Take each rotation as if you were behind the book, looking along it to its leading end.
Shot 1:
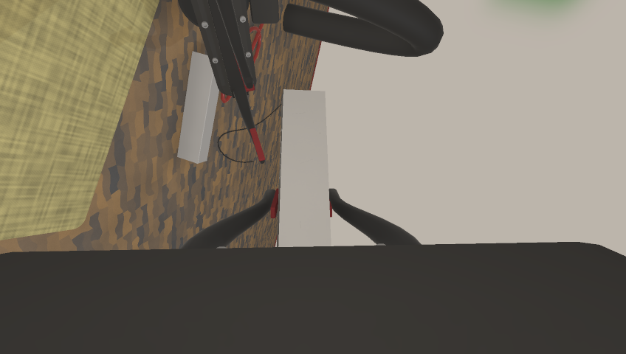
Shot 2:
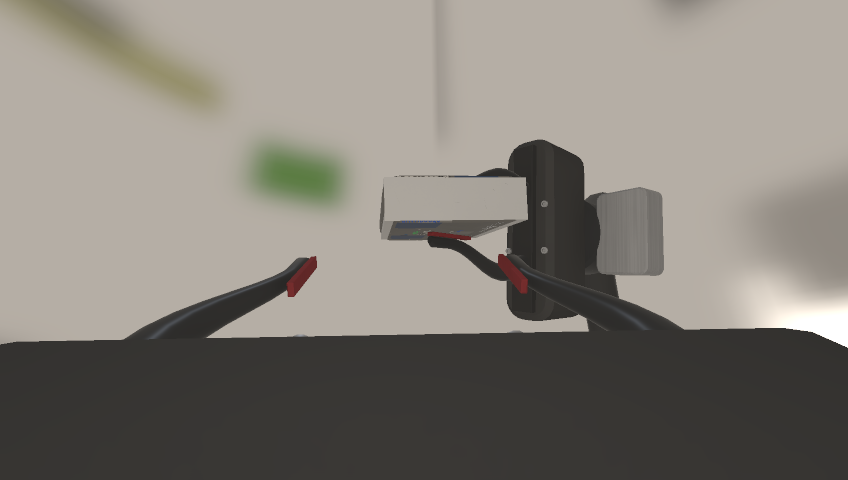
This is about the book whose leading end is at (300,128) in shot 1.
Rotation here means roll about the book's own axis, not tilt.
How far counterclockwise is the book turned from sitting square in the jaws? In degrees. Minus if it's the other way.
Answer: -3
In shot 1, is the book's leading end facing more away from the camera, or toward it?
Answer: Away
